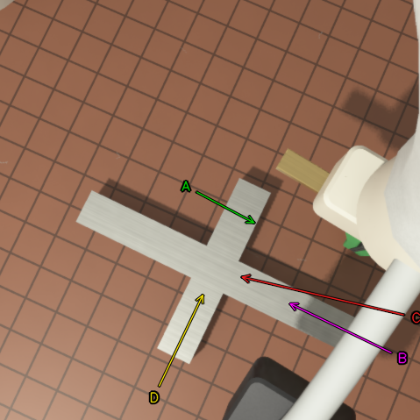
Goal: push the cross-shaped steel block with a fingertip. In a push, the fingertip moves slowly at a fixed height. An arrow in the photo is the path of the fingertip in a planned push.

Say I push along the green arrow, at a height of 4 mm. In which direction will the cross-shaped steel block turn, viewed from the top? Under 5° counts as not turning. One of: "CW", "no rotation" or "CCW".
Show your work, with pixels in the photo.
The push goes from [196, 192] to [253, 222].
In the photo, it goes mostly right.
The center of mass is at [215, 269].
The push's line passes above the center of mass.
Pushing right, above the center of mass, turns it clockwise.
Answer: CW
